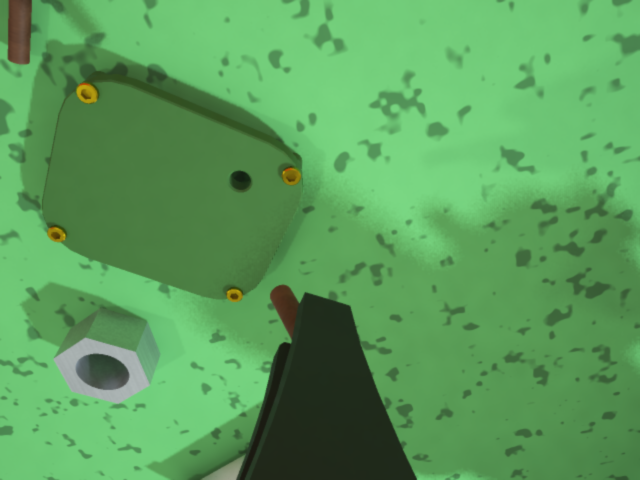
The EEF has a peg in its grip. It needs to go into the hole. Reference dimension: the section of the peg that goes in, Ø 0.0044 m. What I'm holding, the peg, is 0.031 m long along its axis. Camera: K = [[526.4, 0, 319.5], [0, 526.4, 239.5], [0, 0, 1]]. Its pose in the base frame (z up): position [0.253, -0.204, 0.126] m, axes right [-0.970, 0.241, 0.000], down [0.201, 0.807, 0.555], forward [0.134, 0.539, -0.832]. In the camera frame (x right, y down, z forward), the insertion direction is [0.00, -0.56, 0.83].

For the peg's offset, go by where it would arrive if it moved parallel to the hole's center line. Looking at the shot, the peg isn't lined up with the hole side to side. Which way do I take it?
Left
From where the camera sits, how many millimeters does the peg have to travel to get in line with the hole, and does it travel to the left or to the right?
13.1 mm, to the left
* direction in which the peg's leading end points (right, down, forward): [-0.35, -0.43, 0.83]
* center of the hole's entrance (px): [239, 181]
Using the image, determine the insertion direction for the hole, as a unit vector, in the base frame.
[0.00, 0.00, -1.00]
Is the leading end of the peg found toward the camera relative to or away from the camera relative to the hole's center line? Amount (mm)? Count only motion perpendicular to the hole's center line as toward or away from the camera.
away, 0.9 mm
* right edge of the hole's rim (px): [250, 183]
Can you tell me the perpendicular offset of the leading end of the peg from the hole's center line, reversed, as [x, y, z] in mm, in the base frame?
[11.4, -6.6, 0.0]
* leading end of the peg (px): [280, 294]
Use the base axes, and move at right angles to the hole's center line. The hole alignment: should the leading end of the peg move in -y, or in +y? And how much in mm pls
-y, 6.6 mm
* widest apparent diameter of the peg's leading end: 23 px
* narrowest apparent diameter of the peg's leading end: 18 px
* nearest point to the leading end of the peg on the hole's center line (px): [212, 279]
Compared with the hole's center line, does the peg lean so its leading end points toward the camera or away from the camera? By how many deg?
away, 11 degrees
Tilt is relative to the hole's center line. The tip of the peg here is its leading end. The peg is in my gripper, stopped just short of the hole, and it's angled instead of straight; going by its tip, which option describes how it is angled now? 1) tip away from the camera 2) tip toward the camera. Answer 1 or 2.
1
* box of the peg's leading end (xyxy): [269, 284, 291, 304]
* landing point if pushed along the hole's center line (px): [290, 194]
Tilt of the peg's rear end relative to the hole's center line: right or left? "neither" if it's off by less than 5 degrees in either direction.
right
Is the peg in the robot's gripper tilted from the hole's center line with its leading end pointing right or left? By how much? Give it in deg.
left, 19 degrees
